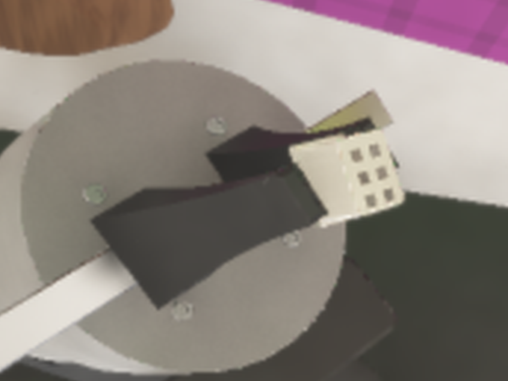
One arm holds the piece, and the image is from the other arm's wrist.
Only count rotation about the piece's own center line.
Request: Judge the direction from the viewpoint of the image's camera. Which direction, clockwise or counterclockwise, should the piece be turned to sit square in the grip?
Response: Counterclockwise
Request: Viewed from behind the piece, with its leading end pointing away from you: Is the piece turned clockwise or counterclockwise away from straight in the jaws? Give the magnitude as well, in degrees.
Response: Counterclockwise, 15°
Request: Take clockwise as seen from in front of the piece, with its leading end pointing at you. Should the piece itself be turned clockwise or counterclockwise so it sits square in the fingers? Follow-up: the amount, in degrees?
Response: Counterclockwise, 15°
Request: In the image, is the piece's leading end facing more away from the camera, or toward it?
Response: Toward
